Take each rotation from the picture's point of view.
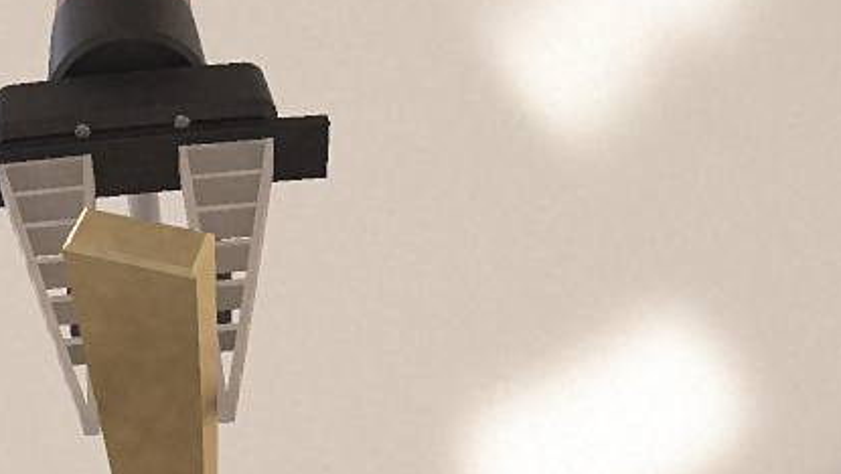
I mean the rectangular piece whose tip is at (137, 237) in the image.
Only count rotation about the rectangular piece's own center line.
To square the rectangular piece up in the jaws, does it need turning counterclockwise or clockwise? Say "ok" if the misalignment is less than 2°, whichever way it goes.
Counterclockwise
